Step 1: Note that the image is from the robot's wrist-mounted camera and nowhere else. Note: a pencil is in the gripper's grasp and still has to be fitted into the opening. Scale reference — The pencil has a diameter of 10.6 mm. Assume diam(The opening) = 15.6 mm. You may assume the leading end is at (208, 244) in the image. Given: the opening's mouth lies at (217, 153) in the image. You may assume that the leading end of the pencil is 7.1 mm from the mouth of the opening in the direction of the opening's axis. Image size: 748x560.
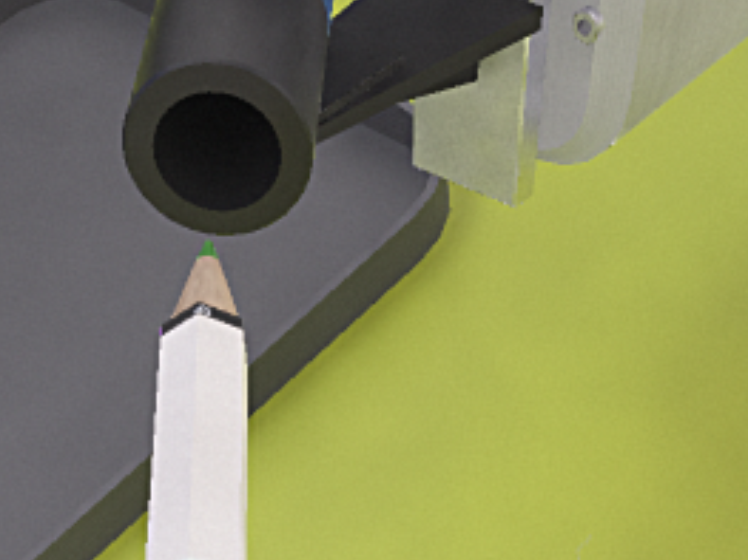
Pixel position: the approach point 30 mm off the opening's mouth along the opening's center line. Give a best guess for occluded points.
(185, 316)

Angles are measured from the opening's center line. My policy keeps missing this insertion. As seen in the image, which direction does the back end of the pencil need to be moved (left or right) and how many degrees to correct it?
Left, 5 degrees

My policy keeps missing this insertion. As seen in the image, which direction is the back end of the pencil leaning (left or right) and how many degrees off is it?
Right, 5 degrees

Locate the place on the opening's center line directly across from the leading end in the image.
(210, 189)

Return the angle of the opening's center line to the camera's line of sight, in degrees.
33°

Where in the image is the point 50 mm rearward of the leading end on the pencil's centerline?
(198, 534)

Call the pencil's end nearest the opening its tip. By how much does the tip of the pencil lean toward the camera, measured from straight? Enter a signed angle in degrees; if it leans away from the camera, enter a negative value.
-4°

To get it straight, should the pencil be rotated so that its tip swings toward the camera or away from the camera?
Toward the camera

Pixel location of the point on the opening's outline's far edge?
(206, 209)

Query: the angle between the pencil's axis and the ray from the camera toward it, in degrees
33°

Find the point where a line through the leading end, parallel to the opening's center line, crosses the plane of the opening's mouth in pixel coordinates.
(215, 208)

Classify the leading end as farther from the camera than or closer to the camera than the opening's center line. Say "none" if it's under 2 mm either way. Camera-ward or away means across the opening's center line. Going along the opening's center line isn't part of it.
Farther

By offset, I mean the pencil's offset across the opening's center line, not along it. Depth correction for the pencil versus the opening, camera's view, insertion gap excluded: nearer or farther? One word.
nearer
